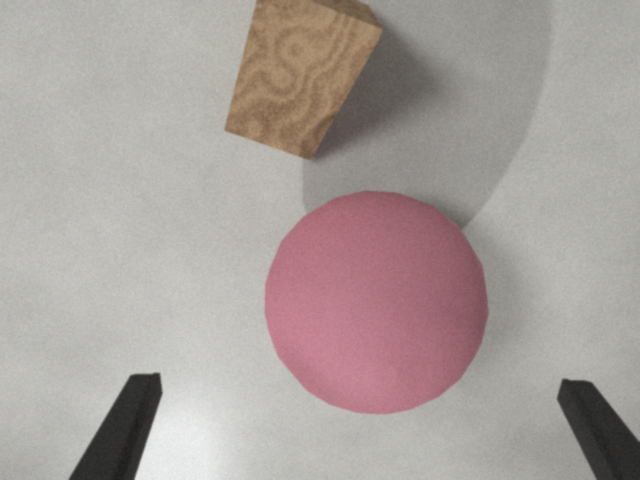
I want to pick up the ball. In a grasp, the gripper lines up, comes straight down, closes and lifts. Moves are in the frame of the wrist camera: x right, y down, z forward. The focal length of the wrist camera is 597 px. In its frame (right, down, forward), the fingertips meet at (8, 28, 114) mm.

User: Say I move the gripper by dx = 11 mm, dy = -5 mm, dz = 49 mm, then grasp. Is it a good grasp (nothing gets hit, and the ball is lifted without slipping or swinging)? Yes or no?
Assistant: Yes
